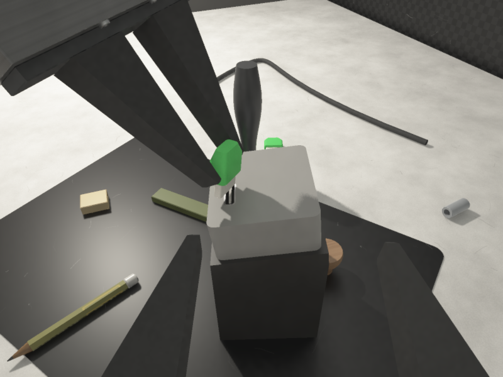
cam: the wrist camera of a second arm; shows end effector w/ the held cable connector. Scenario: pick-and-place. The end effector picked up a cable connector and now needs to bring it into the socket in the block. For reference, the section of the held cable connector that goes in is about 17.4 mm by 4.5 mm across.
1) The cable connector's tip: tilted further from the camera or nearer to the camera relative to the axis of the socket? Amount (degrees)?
1° nearer

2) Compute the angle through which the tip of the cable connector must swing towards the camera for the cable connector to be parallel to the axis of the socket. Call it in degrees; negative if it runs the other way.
-1

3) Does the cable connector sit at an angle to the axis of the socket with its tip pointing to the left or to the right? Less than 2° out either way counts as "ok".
Left

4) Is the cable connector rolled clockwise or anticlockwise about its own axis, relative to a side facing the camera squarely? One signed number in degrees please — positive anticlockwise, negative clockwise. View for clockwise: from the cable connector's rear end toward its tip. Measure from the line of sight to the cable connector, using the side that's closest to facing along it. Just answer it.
-28

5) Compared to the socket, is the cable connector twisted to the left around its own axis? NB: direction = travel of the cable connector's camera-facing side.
Yes

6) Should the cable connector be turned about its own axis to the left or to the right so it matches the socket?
Right

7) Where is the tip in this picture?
[224, 189]

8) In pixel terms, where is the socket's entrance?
[229, 193]

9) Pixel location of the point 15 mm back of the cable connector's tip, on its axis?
[225, 167]

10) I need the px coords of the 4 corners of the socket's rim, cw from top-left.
[226, 184], [234, 183], [234, 203], [225, 204]

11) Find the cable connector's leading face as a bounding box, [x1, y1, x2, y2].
[214, 181, 234, 198]

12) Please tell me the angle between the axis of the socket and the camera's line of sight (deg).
51

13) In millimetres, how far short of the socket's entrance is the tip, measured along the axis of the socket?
3.2 mm

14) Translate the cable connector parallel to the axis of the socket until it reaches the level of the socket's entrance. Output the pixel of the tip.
[225, 194]

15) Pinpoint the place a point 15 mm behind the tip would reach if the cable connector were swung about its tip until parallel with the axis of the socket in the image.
[220, 168]

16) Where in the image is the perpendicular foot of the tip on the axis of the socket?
[229, 189]
